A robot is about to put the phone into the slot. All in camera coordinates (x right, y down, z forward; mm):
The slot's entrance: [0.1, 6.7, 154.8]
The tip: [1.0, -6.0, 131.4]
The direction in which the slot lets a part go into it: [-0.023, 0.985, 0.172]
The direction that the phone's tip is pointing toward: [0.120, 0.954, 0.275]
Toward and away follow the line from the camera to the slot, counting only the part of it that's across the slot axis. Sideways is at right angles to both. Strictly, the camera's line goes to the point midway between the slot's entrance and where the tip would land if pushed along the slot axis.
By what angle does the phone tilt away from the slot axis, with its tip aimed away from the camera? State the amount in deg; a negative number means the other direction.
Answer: 6
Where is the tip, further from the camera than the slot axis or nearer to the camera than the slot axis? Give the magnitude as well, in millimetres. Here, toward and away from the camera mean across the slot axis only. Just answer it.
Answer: 20.8 mm nearer
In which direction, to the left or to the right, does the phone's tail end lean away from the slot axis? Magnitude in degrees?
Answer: 8° left
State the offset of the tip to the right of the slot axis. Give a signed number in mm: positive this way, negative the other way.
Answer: 0.7
